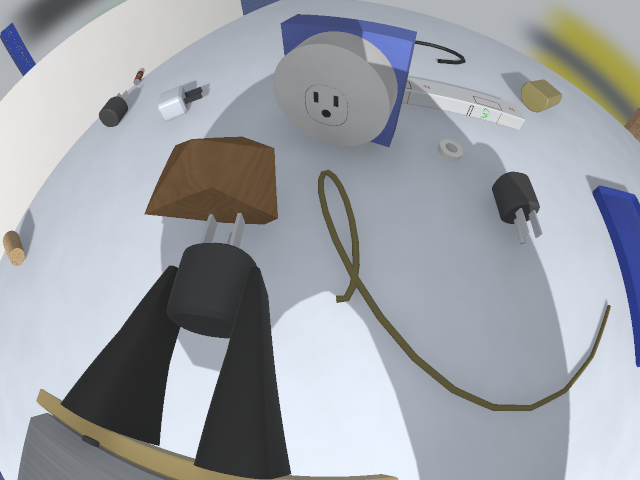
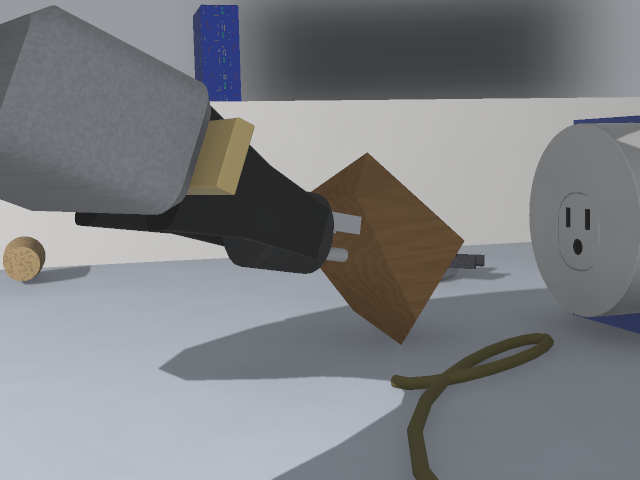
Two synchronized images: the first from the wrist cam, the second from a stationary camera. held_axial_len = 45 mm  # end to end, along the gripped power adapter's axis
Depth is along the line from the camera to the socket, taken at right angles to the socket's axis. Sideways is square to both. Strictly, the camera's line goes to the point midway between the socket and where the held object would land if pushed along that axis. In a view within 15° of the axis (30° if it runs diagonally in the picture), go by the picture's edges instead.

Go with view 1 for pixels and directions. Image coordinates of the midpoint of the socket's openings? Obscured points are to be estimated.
(326, 106)
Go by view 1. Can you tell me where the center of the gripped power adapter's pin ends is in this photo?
(231, 225)
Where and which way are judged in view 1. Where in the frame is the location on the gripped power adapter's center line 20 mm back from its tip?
(220, 266)
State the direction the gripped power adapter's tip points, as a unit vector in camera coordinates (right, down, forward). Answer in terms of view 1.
[0.01, -0.80, 0.60]
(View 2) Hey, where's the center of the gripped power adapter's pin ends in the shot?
(346, 239)
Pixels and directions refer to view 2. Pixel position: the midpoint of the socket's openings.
(577, 231)
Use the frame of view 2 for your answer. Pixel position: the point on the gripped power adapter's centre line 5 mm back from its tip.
(336, 237)
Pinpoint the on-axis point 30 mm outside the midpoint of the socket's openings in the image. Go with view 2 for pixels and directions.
(508, 235)
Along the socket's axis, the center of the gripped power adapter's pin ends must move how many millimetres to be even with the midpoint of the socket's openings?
92.2 mm
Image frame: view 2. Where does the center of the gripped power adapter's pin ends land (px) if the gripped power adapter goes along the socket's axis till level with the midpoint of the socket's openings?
(568, 226)
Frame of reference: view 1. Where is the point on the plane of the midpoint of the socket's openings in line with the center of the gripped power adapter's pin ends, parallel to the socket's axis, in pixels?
(316, 102)
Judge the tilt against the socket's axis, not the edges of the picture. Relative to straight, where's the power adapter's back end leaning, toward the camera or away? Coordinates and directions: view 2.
It's leaning toward the camera.
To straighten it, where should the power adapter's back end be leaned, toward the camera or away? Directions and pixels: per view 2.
It should be leaned away from the camera.
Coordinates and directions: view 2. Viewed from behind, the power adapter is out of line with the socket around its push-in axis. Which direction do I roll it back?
Clockwise
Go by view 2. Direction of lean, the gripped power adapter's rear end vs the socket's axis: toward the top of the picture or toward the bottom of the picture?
up
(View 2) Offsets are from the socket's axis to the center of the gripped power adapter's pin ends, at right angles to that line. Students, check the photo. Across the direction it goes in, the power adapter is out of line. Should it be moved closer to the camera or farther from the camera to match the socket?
Closer
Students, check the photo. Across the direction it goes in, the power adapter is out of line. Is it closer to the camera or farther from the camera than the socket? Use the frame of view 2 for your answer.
Farther
